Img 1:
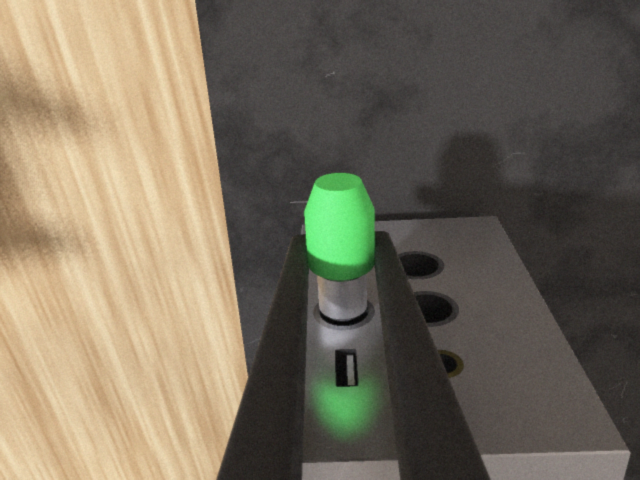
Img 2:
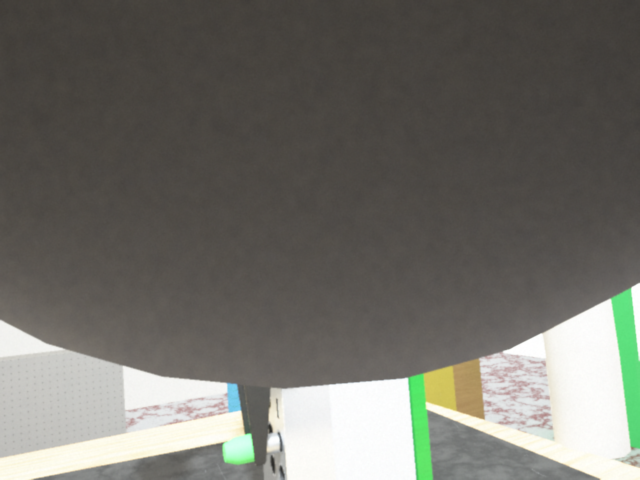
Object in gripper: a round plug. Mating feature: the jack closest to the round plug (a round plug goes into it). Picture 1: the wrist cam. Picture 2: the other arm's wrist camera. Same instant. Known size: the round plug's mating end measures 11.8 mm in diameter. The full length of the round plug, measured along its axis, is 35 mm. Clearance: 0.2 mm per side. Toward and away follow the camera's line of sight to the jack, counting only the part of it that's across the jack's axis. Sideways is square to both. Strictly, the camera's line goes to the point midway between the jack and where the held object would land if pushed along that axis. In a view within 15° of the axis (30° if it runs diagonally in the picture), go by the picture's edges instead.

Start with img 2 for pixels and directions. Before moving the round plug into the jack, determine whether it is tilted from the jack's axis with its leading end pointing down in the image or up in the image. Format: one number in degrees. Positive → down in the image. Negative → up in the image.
0
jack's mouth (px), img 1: [343, 311]
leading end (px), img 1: [343, 311]
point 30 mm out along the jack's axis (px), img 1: [339, 201]
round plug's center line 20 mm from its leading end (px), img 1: [340, 239]
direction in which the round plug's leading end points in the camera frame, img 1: [0.05, 0.88, 0.47]
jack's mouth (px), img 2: [279, 441]
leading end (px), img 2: [279, 441]
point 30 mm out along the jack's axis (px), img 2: [232, 451]
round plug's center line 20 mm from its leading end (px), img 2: [248, 448]
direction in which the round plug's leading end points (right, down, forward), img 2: [0.93, -0.05, 0.36]
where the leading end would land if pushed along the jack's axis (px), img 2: [279, 441]
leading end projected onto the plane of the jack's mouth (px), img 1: [343, 311]
